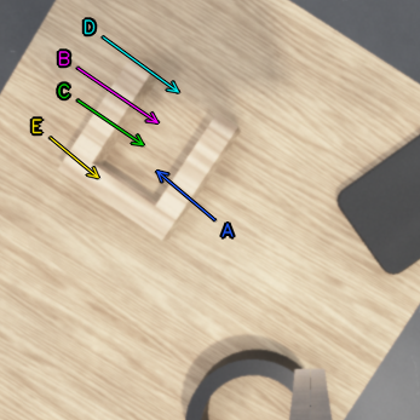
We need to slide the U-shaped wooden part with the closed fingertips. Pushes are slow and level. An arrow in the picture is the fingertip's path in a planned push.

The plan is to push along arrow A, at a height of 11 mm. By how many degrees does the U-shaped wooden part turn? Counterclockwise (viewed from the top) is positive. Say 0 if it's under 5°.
0
